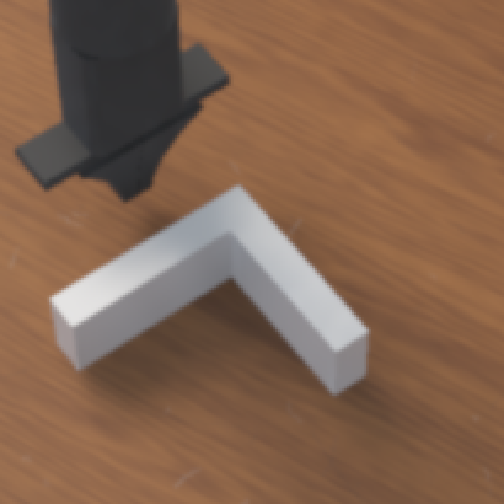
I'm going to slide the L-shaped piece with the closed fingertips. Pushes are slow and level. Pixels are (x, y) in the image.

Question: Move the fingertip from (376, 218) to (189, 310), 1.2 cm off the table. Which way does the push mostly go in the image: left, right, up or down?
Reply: left

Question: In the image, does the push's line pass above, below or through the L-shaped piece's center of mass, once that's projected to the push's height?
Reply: Through it

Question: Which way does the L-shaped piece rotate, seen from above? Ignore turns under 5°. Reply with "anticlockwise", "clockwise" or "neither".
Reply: neither
